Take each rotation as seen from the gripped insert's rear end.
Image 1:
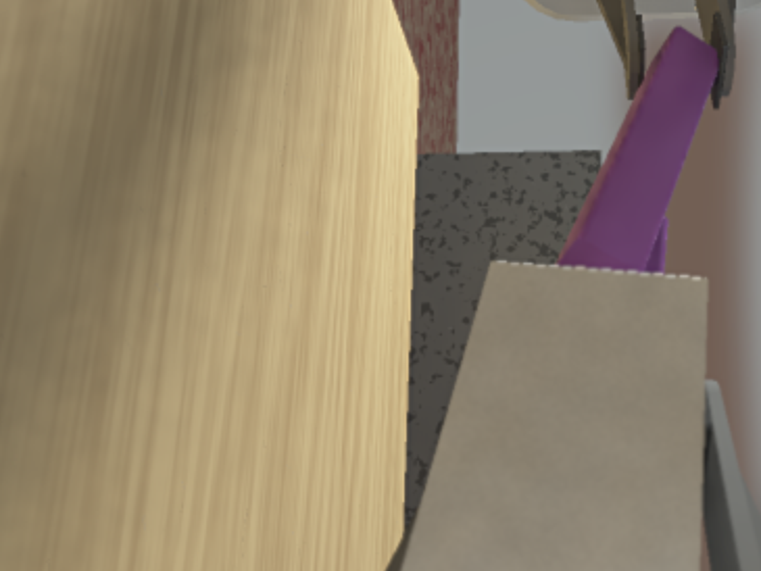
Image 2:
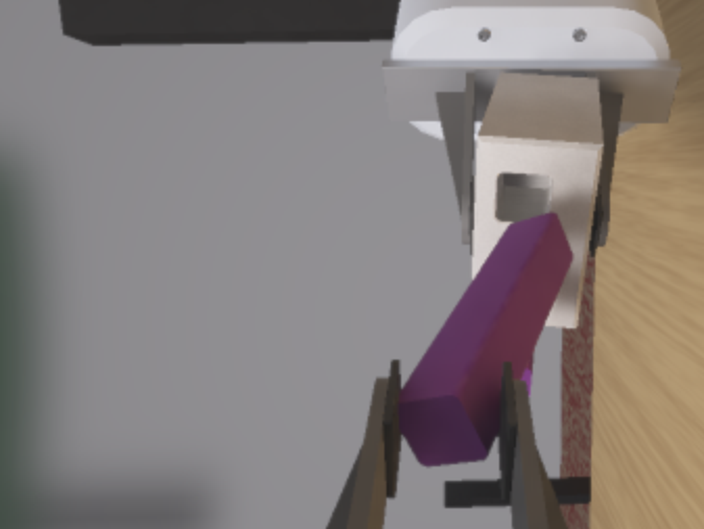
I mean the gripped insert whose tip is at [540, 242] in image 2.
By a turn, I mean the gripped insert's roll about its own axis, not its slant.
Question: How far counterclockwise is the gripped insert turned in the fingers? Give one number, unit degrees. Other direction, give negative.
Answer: 27.1
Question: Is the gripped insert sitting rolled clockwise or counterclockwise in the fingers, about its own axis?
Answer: Counterclockwise
